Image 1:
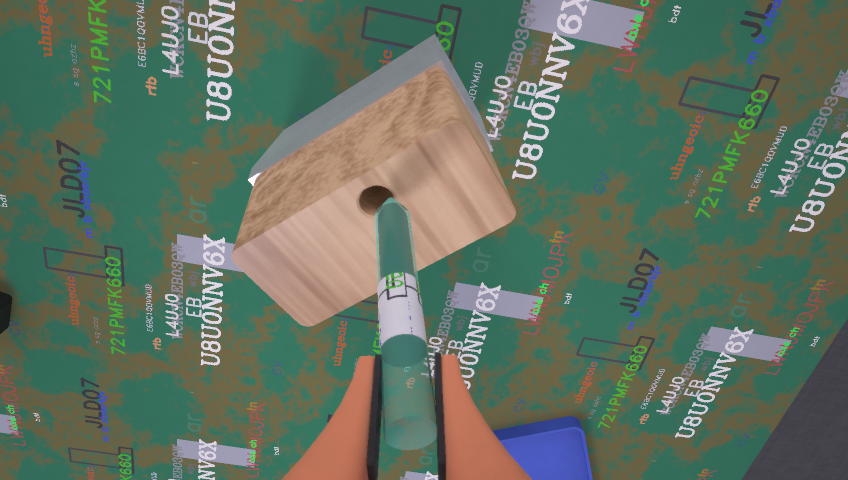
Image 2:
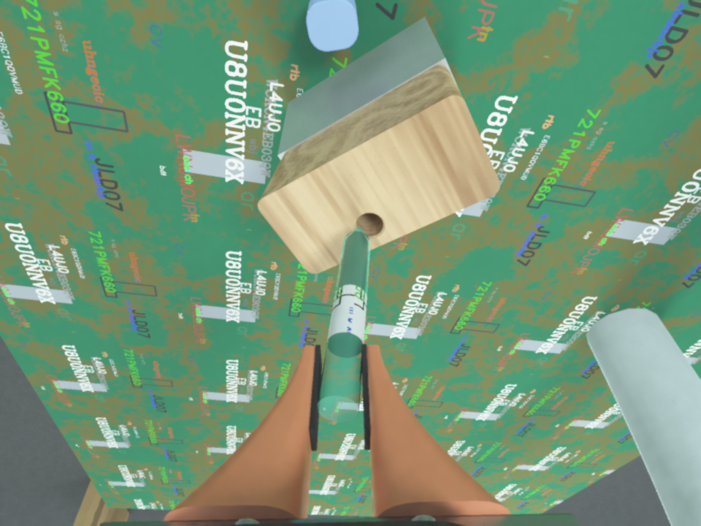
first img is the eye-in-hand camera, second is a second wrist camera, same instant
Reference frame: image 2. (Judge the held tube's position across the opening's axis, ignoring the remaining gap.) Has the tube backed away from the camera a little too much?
Yes
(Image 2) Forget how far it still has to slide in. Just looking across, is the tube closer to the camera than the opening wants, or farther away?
farther away
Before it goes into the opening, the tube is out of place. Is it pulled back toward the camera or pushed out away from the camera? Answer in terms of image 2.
Pushed out
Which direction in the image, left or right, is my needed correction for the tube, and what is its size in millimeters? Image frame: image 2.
Right, 5 mm
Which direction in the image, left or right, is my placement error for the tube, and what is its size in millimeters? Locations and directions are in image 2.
Left, 5 mm
